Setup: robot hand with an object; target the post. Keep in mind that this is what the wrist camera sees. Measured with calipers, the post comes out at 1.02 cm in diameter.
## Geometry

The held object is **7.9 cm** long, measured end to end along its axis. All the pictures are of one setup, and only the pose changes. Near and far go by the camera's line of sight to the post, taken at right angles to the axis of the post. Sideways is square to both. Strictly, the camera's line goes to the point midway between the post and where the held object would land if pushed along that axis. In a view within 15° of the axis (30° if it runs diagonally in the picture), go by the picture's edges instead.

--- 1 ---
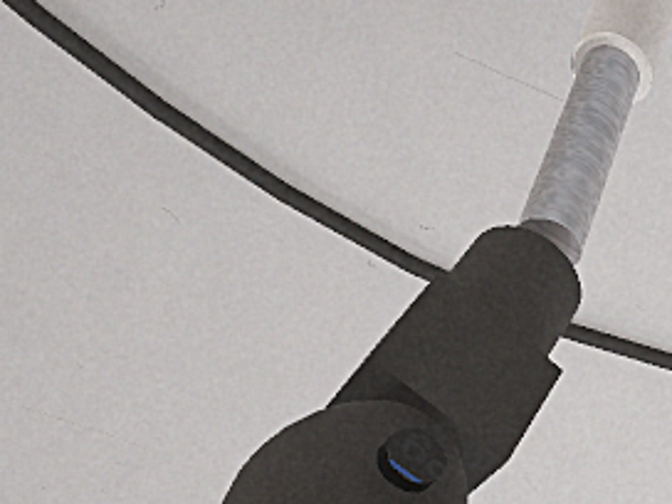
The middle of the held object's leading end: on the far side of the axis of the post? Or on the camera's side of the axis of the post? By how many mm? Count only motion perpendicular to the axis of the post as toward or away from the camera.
0.9 mm to the far side
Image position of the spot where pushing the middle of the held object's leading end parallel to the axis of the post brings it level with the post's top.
[537, 246]
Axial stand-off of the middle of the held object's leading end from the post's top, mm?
6.7 mm

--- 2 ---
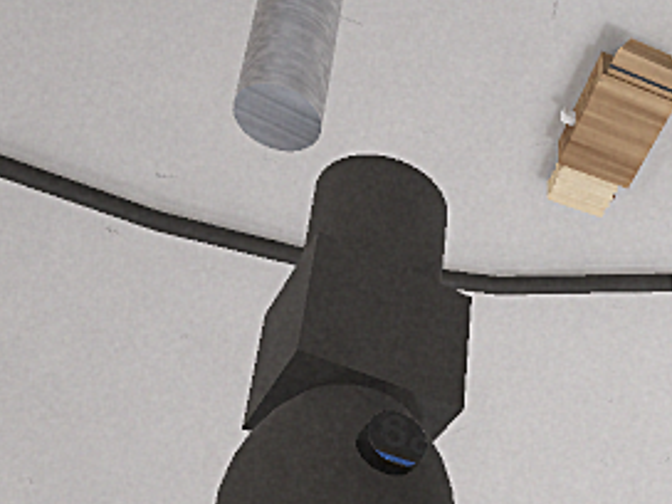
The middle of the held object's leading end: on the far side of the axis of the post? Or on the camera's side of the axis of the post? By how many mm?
9.3 mm to the far side
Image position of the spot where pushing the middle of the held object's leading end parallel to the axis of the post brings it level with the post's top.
[382, 201]
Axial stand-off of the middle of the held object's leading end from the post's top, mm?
0.3 mm

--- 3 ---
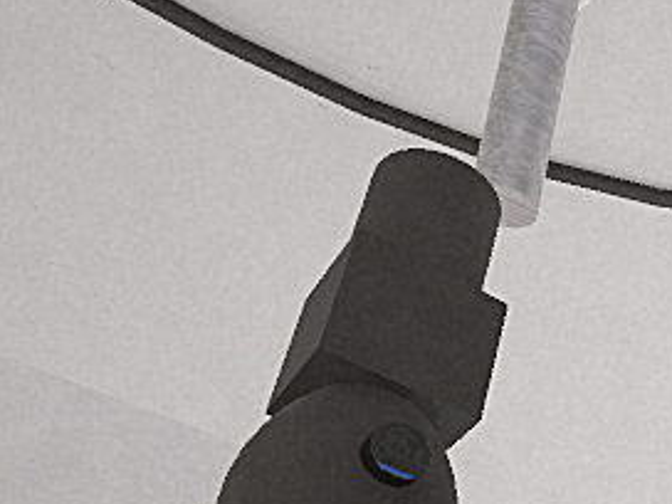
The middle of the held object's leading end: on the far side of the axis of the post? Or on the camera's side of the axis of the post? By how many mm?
9.2 mm to the camera's side
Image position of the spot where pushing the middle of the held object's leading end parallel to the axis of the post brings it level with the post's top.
[448, 152]
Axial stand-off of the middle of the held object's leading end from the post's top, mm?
7.4 mm

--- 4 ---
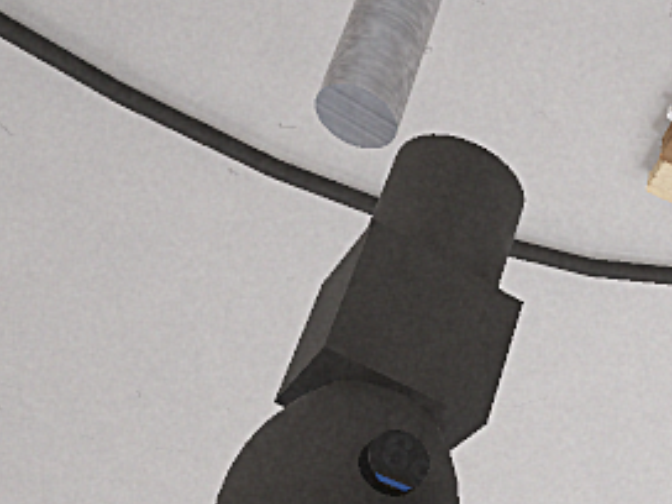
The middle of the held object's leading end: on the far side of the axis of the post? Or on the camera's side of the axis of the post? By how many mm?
1.4 mm to the far side
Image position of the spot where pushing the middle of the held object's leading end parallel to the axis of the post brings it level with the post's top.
[464, 171]
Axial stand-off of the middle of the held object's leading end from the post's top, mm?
2.1 mm

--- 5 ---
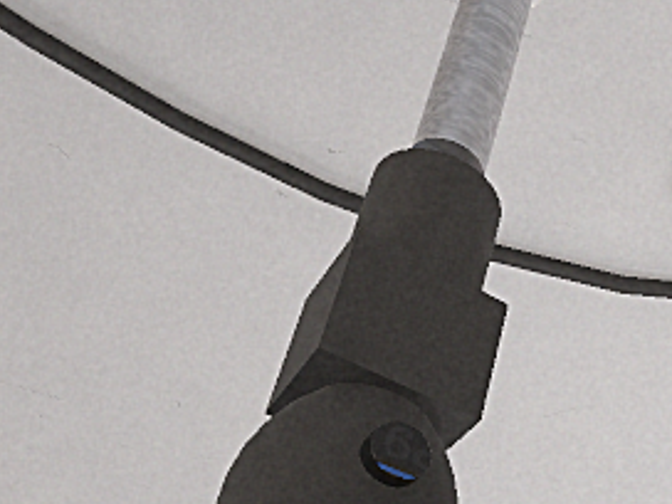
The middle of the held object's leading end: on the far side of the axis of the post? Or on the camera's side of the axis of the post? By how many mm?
0.0 mm
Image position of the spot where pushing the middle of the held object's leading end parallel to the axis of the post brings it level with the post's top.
[447, 167]
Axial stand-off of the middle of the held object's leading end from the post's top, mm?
5.8 mm

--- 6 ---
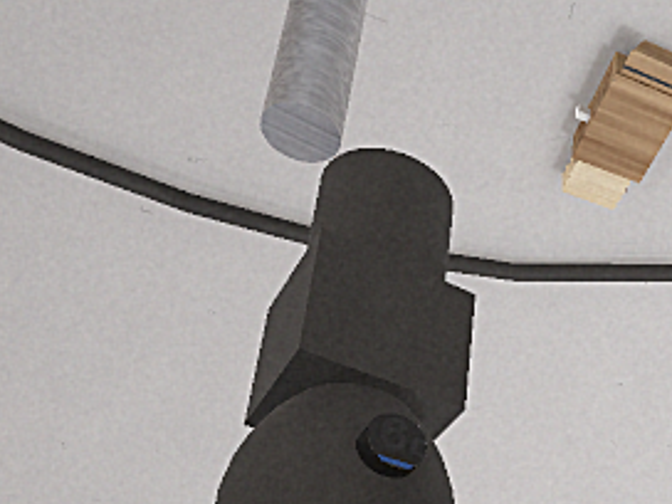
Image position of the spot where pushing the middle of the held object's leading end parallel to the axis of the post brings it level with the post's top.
[394, 156]
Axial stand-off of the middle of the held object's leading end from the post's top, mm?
7.7 mm

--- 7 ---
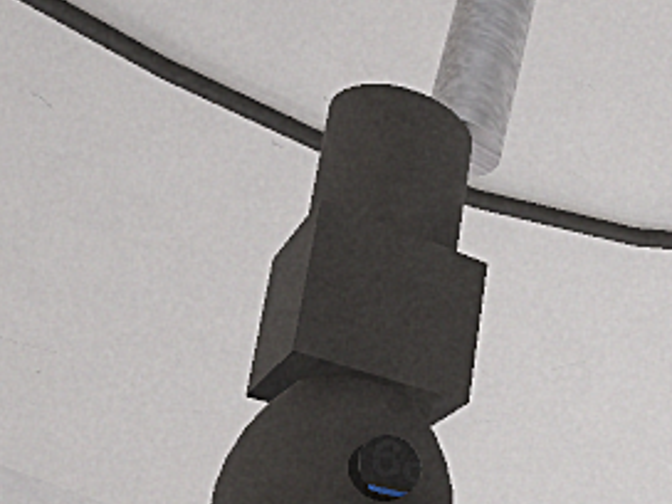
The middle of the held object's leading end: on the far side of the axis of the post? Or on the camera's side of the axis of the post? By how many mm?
1.6 mm to the camera's side
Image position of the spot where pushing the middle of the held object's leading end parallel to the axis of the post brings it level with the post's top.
[404, 118]
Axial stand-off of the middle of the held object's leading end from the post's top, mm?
1.5 mm

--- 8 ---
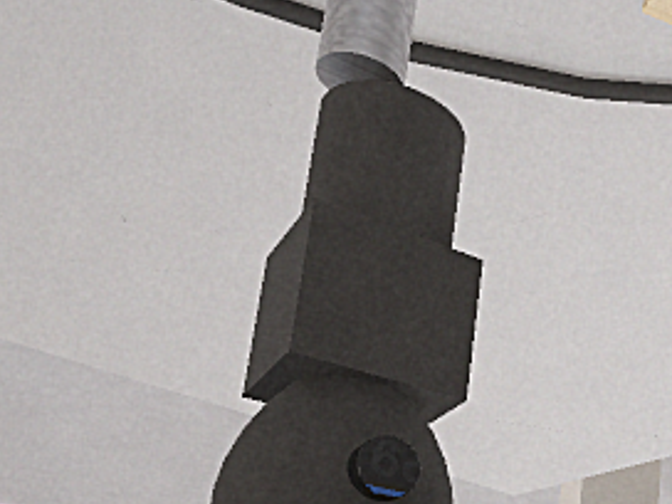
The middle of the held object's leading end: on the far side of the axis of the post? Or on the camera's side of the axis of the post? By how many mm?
2.2 mm to the far side
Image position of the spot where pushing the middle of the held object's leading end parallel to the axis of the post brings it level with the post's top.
[397, 101]
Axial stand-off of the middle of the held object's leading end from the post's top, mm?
3.2 mm
